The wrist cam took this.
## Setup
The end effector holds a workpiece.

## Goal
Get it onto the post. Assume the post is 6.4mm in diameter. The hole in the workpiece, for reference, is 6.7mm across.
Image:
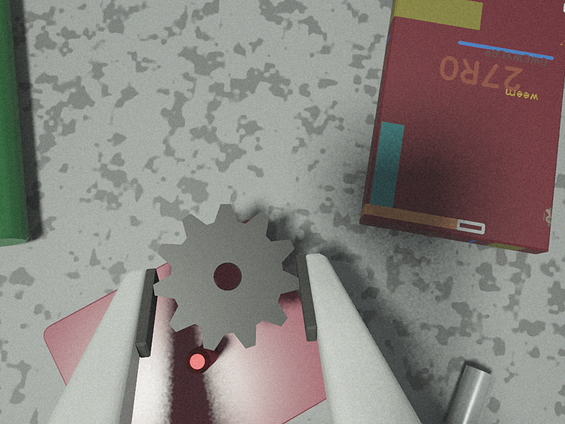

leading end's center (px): [227, 276]
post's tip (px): [197, 361]
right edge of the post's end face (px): [204, 361]
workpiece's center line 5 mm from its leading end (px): [227, 276]
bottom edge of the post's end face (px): [197, 369]
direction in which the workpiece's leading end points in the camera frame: [-0.12, 0.11, 0.99]

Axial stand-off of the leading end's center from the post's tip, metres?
Can't tell exactly from nearly end-on: about 0.0000 to 0.0060 m. A side view would help.
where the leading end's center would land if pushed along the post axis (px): [228, 277]

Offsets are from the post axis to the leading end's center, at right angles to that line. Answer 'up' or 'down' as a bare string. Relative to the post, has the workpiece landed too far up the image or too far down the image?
up

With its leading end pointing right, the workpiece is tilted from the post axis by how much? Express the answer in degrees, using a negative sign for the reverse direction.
-6

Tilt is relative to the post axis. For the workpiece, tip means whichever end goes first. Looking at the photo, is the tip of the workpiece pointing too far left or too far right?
It's pointing too far left.

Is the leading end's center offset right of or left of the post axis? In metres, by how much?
right, 0.0074 m
